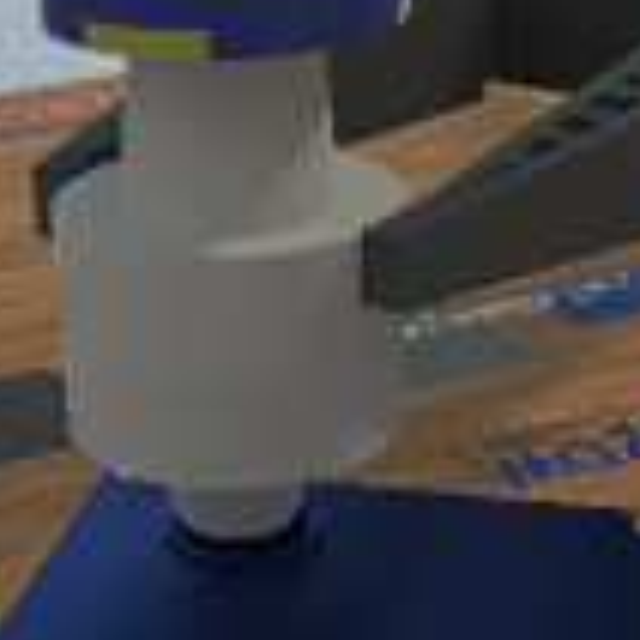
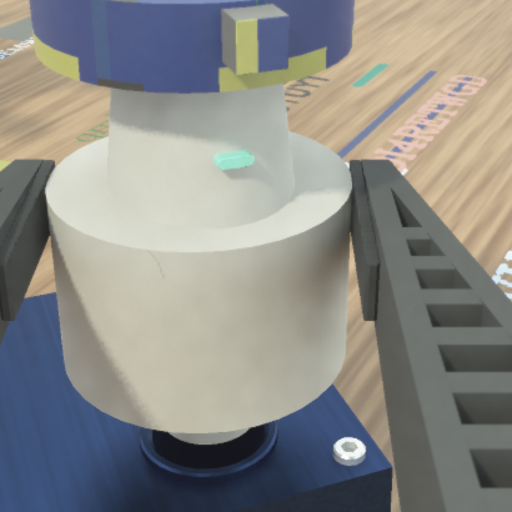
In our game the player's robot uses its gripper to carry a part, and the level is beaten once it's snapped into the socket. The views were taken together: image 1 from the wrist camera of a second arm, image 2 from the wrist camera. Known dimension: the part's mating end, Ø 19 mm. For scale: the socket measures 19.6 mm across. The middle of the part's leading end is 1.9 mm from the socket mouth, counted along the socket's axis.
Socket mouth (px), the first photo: (243, 519)
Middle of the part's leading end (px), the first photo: (237, 511)
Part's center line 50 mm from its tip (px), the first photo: (228, 159)
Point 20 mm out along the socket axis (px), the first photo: (241, 390)
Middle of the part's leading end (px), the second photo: (208, 412)
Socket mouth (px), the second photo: (208, 427)
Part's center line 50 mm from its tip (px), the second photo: (199, 149)
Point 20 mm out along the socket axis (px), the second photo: (203, 331)
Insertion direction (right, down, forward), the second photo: [0.01, 0.90, 0.44]
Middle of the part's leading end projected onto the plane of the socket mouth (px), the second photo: (208, 421)
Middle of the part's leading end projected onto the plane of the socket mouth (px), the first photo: (237, 523)
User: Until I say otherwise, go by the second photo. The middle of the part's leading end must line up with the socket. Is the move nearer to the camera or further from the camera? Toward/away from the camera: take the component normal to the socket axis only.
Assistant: Nearer
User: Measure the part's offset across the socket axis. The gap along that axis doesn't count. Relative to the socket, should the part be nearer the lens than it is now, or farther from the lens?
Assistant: Nearer
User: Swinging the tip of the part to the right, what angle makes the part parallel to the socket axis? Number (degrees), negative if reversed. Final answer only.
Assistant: 1
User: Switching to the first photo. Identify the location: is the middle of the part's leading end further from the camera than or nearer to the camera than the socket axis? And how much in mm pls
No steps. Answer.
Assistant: Nearer, 1.3 mm
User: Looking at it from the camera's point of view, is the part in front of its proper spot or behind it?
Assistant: front
